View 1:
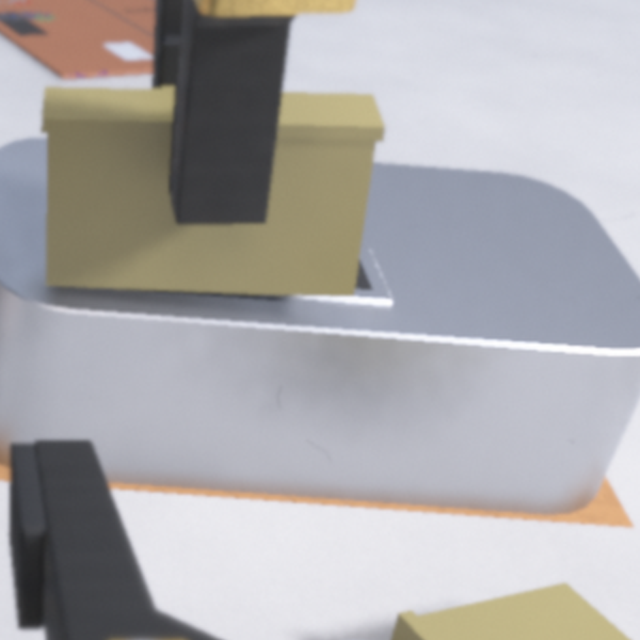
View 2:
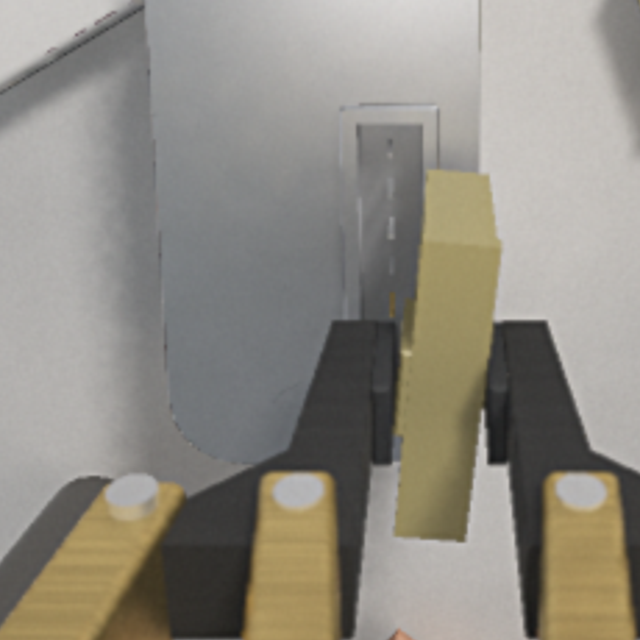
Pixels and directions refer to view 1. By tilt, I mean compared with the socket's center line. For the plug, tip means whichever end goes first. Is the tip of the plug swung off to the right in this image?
Yes.
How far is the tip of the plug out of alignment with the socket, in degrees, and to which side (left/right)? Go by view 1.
7 degrees, right
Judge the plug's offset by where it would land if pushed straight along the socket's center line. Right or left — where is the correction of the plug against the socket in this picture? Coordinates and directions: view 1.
Right
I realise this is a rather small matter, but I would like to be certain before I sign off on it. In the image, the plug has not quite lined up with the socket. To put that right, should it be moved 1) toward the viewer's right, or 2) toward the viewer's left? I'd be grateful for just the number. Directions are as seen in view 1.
1
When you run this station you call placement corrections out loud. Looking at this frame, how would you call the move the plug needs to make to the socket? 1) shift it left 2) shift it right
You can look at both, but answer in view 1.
2
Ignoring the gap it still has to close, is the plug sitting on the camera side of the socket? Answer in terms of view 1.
Yes
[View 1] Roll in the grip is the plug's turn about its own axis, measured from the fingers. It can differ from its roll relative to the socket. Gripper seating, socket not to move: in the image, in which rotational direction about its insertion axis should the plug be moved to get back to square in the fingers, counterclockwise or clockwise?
Counterclockwise
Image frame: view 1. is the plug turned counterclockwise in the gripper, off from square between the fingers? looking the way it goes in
no
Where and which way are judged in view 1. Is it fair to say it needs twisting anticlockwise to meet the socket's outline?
Yes
